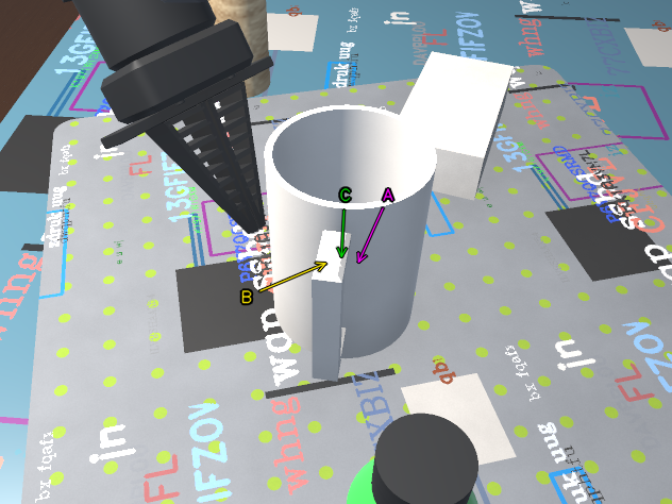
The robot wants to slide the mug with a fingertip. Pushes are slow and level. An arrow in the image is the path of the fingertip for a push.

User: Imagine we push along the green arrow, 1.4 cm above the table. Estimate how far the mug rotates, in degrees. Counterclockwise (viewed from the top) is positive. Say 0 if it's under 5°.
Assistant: 0
